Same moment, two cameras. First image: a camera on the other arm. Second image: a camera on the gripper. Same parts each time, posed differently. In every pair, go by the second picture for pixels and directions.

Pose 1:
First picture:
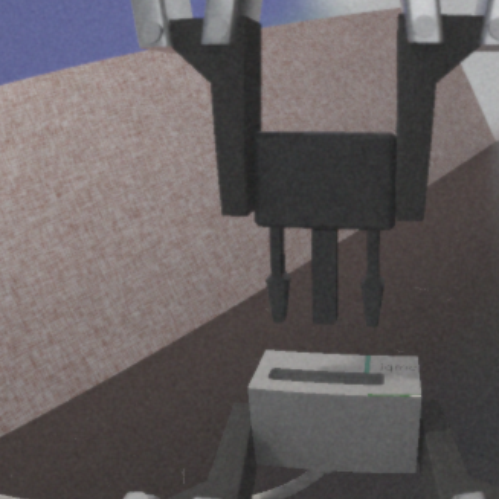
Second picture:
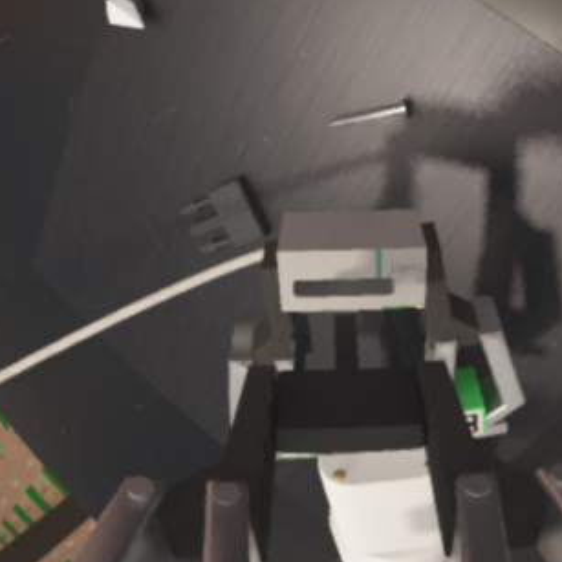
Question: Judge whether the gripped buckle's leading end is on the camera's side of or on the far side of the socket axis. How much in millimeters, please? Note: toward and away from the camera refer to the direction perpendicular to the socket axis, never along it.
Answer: 0.0 mm
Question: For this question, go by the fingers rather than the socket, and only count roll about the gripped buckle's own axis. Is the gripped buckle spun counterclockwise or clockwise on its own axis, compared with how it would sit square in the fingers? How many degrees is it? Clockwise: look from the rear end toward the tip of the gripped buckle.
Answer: 0.0°
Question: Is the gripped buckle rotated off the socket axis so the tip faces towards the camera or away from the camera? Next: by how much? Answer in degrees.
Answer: 0.0°
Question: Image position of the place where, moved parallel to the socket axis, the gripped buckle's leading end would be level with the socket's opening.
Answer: [344, 287]

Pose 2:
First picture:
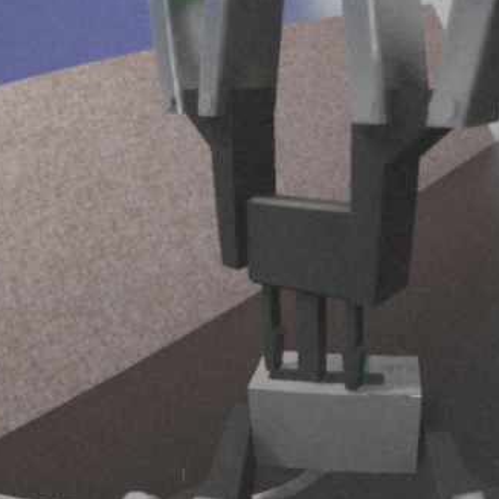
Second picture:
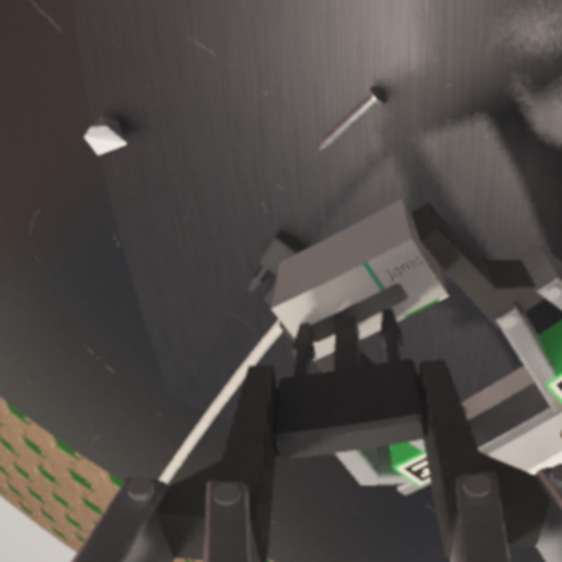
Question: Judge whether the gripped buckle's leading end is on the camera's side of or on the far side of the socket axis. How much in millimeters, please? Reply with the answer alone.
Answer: Far side, 2.5 mm
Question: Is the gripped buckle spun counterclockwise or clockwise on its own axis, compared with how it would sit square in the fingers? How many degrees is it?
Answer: Counterclockwise, 10.0°
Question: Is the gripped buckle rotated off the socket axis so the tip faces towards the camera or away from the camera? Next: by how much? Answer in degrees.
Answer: Away, 1.2°
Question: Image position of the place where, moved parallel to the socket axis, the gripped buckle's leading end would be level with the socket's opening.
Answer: [347, 322]

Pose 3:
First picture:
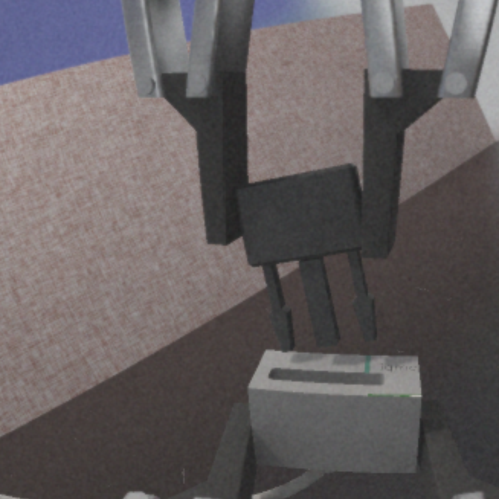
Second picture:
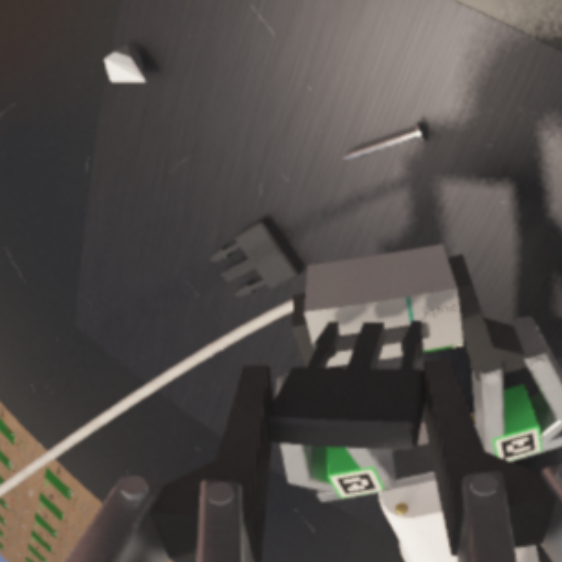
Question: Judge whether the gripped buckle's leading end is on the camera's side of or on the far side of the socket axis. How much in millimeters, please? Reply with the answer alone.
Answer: Camera's side, 7.6 mm
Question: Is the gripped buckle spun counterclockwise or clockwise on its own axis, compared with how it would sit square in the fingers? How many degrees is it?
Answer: Counterclockwise, 5.6°
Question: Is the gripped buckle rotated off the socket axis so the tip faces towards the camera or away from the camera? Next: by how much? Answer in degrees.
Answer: Away, 6.5°
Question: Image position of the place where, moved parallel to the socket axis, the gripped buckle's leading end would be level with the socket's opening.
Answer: [373, 316]

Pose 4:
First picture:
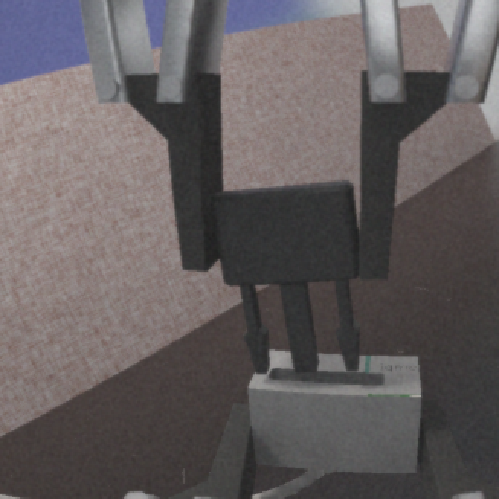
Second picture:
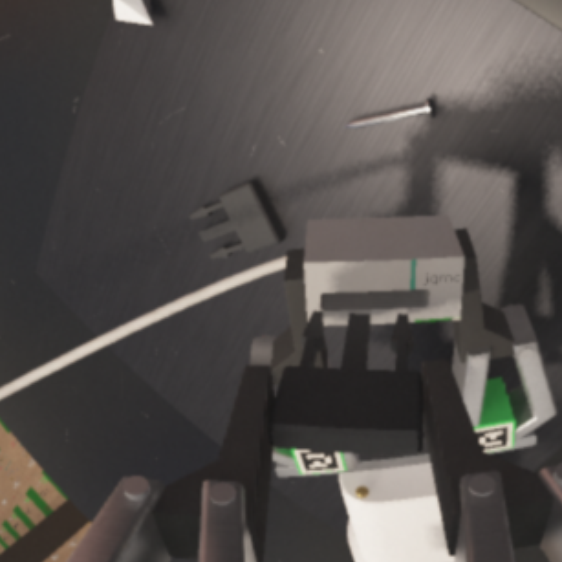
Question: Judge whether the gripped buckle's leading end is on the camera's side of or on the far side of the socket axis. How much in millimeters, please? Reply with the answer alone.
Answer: Far side, 2.9 mm
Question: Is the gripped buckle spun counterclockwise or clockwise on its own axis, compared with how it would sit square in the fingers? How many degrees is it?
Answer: 0.0°
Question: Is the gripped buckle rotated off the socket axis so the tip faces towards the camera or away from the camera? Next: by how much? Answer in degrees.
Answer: 0.0°
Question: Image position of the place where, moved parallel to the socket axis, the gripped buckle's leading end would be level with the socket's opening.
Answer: [359, 310]

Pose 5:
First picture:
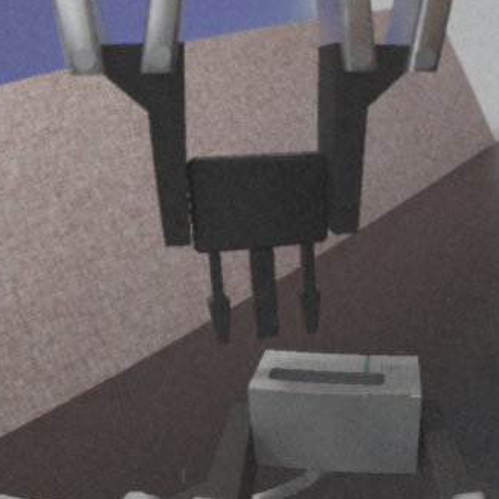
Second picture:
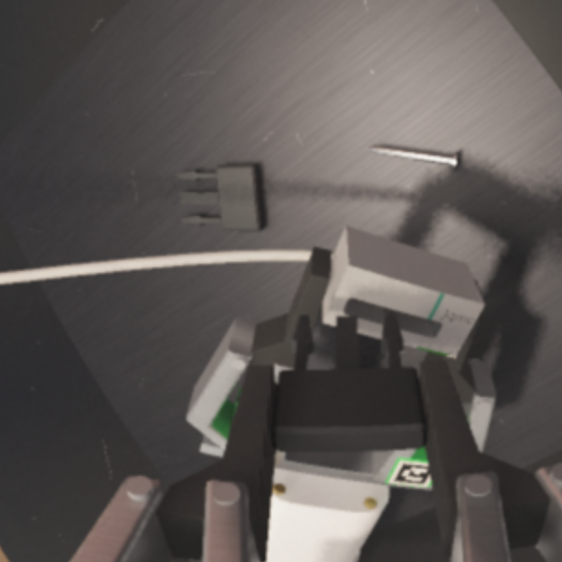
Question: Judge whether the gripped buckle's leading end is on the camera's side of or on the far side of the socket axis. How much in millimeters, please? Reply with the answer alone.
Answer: Camera's side, 7.8 mm
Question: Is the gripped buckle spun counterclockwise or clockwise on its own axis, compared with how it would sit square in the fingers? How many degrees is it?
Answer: 0.0°
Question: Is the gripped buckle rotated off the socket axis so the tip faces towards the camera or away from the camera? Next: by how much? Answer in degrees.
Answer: Towards, 0.1°
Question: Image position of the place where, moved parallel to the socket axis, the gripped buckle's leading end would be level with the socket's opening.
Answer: [345, 300]
